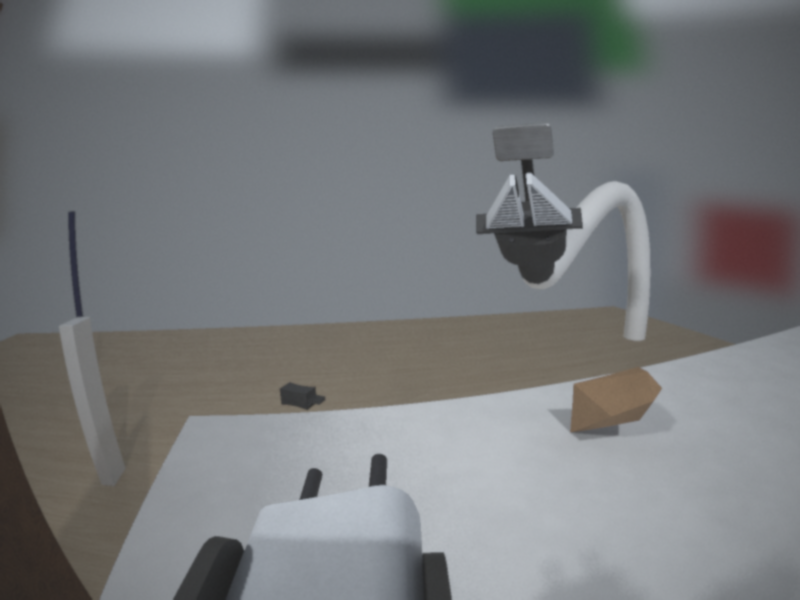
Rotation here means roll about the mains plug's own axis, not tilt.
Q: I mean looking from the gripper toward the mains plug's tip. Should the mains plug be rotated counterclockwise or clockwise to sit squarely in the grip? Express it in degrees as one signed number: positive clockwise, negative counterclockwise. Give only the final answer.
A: 18
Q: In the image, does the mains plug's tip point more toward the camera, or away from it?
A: Away
